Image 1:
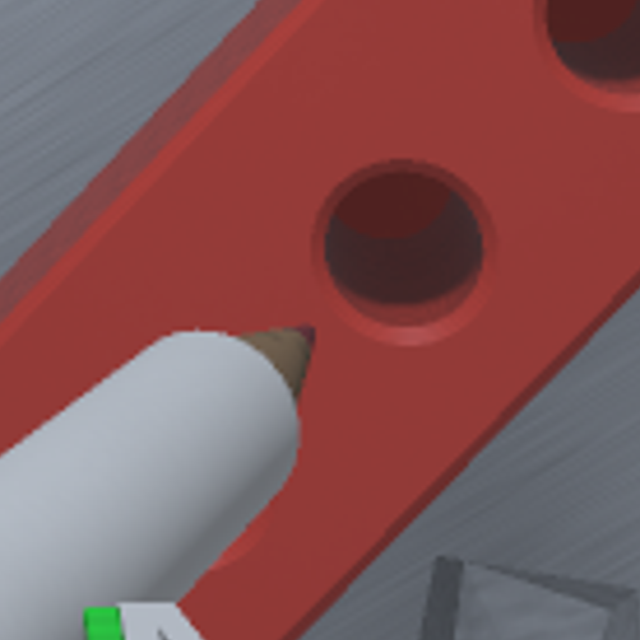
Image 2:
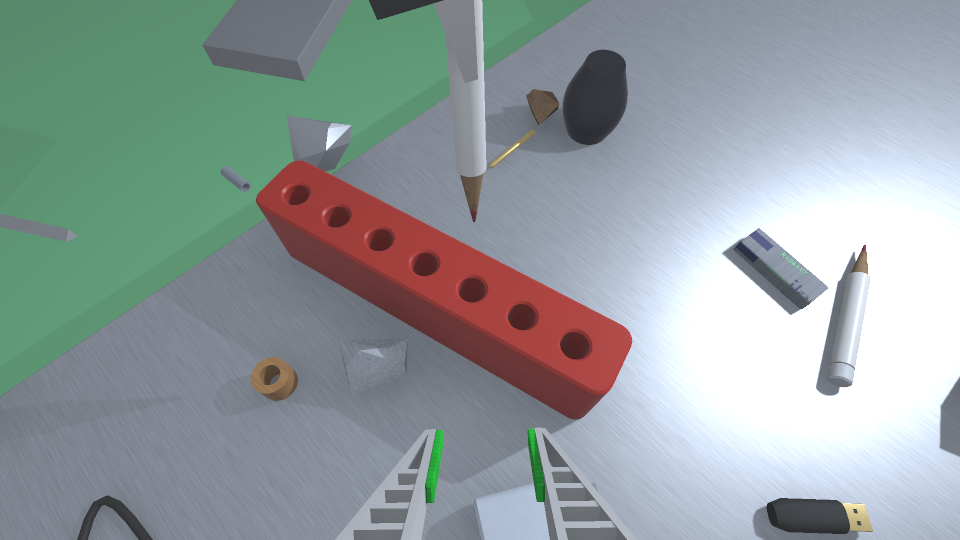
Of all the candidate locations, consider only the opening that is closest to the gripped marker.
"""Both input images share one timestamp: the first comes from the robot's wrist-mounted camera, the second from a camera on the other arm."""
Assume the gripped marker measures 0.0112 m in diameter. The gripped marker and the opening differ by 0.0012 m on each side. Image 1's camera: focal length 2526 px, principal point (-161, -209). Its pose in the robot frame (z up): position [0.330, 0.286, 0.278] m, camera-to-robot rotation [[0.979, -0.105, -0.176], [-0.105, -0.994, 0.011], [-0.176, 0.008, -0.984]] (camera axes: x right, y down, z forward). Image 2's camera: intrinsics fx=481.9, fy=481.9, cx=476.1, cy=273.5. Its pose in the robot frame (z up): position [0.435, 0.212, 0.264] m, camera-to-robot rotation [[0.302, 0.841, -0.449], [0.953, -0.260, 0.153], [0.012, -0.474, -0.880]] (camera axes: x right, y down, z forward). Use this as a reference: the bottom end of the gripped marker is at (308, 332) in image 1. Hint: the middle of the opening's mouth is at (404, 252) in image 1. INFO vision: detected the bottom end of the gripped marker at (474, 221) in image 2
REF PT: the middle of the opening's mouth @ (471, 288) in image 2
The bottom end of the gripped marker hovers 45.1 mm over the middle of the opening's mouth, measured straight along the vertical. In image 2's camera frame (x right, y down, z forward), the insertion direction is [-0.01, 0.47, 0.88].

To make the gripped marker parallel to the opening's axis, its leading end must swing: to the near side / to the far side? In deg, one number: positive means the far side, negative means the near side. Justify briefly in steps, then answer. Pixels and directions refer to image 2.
If it were straight, the gripped marker would be seen about 35° from end-on
It's seen about 48° from end-on
Its back end leans 48 - 35 = 13° to the far side, so its leading end points to the near side
=> 13

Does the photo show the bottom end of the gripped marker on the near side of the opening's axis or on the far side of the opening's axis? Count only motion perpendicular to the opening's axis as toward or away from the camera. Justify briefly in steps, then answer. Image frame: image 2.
Leading end at (474, 221), opening at (471, 288)
Gap along the axis ≈ 45.1 mm
Pushed straight in, it lands at (473, 272)
Its miss has a component of 15.9 px to the far side
Scale that way ≈ 1.8 px/mm
Offset = 15.9 / 1.8 = 8.8 mm
=> Far side

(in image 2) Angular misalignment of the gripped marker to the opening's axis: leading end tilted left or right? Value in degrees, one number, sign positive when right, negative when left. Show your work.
Leading end at (474, 221)
50 mm back along its center line: (468, 110)
If it were straight, that would be at (475, 132)
The difference has a component of 7.4 px left
At about 3.03 px/mm, that's 7.4 / 3.03 = 2.4 mm
Its back end leans asin(2.4 / 50) = 3° that way, so its leading end points right
=> 3
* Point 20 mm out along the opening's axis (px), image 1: (415, 299)
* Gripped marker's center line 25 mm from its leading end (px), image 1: (214, 417)
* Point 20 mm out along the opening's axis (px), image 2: (472, 268)
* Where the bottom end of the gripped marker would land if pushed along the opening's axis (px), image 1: (305, 220)
